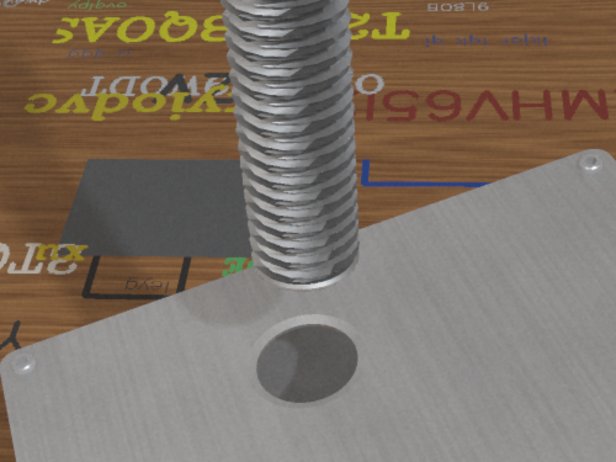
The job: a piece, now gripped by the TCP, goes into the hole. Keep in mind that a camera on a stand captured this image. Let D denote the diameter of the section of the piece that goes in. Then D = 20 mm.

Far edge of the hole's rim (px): [297, 323]
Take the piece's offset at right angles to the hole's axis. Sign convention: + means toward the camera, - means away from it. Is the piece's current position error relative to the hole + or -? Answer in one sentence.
The error is +.
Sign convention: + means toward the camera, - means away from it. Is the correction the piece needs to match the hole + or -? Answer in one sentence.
The correction is -.
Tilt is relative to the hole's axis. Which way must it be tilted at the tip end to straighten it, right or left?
right
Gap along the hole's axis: 33.4 mm
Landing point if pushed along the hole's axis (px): [332, 376]
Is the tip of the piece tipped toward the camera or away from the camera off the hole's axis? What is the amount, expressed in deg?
6° toward
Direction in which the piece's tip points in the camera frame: [0.09, 0.74, 0.67]
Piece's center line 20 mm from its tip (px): [298, 166]
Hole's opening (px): [306, 359]
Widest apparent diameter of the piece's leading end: 99 px
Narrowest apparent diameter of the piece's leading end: 61 px
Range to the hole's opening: 23.7 cm
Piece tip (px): [306, 260]
